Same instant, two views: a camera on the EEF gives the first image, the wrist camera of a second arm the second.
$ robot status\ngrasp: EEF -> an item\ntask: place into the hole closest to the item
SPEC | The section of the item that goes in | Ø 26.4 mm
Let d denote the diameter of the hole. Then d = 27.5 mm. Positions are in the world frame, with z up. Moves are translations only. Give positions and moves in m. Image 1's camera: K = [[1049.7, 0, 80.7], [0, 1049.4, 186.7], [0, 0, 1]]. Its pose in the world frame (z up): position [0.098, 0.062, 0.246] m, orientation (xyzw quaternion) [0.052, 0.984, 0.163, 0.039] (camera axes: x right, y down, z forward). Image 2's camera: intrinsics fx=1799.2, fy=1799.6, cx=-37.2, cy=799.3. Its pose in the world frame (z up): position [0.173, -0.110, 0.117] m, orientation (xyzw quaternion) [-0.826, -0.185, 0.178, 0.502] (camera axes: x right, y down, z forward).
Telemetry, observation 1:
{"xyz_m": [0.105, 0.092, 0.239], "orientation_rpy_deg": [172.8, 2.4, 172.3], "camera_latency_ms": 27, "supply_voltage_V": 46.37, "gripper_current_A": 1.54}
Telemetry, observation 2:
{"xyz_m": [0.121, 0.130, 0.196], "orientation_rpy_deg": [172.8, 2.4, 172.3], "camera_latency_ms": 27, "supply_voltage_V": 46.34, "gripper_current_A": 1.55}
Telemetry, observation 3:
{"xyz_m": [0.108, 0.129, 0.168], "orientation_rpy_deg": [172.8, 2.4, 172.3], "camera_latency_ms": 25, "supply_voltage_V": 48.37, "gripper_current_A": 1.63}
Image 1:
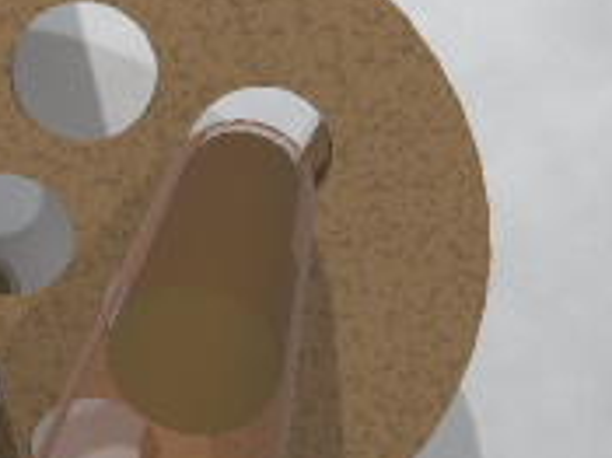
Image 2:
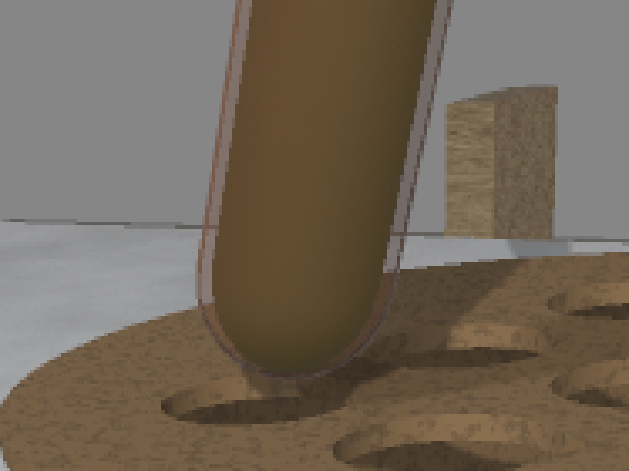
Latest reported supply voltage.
48.37 V

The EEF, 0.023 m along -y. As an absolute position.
[0.108, 0.106, 0.168]

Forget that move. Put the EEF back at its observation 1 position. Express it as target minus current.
[-0.003, -0.037, 0.071]
